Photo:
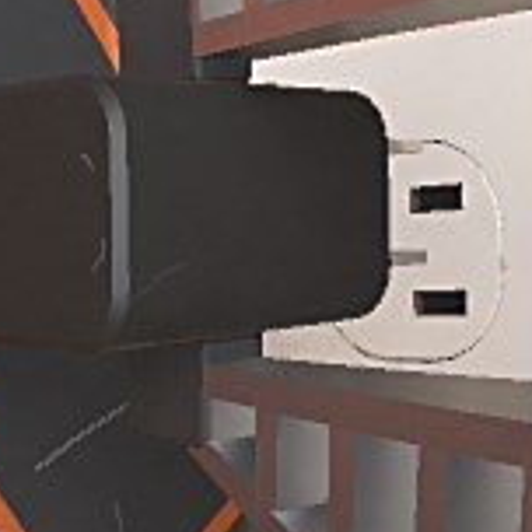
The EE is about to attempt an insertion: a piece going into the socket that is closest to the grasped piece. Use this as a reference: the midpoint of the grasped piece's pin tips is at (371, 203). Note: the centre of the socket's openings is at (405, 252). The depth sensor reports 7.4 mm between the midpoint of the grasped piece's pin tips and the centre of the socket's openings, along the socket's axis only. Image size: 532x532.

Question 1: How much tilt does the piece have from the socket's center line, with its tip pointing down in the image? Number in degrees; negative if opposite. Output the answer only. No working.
0.8
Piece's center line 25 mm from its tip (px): (233, 209)
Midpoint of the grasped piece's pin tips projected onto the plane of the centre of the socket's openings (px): (406, 201)
